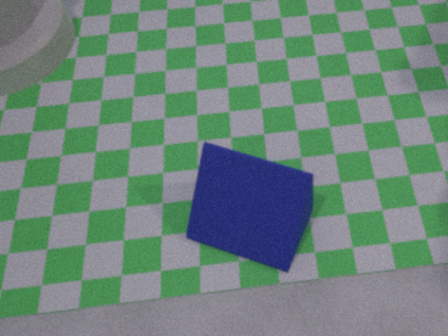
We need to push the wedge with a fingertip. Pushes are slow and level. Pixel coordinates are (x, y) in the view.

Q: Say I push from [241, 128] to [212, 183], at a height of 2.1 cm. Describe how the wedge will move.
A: It slides, and turns counterclockwise by about 30° (seen from above).
